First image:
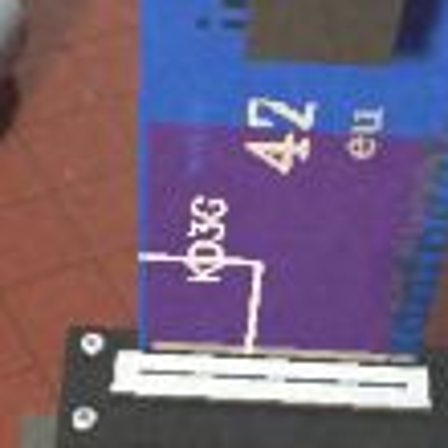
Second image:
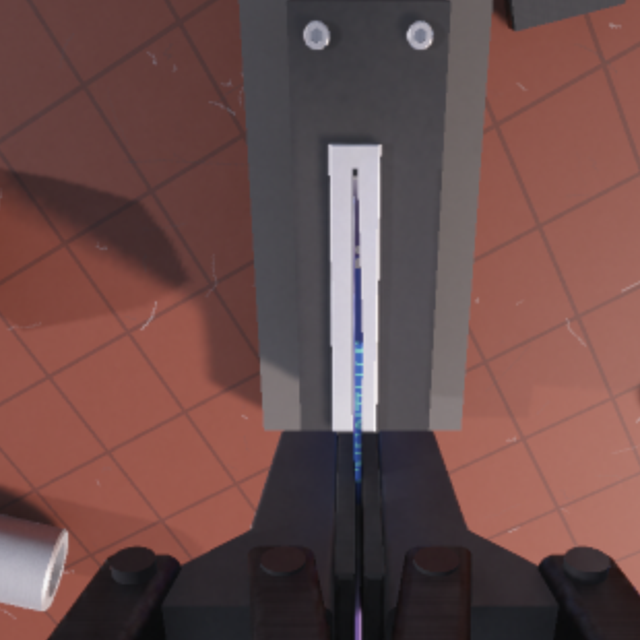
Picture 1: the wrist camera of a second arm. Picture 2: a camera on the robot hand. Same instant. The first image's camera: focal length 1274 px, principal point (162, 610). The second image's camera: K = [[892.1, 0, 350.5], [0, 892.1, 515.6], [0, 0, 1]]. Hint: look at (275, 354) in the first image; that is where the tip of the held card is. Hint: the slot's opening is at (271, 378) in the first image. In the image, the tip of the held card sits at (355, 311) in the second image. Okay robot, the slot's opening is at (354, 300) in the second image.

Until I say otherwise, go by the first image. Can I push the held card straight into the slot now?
Yes. It's lined up and straight, so slide it straight in.
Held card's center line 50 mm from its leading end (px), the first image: (306, 145)
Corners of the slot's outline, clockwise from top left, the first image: (141, 368), (402, 383), (402, 388), (141, 373)
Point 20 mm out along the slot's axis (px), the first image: (282, 307)
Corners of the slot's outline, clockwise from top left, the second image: (351, 173), (358, 173), (357, 410), (351, 410)
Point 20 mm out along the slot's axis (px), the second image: (354, 334)
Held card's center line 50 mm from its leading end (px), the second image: (356, 417)
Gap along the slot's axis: 7.2 mm
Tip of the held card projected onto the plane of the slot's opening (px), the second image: (355, 300)
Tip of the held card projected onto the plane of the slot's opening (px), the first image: (272, 379)
